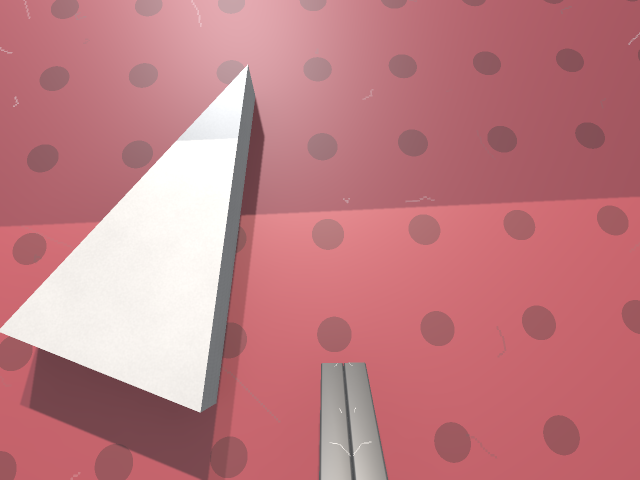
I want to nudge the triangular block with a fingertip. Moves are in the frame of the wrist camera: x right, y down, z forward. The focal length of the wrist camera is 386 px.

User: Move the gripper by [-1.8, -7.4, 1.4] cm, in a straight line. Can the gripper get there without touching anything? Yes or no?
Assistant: Yes

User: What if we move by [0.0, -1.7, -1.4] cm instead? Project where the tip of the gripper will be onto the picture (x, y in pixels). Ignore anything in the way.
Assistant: [345, 338]
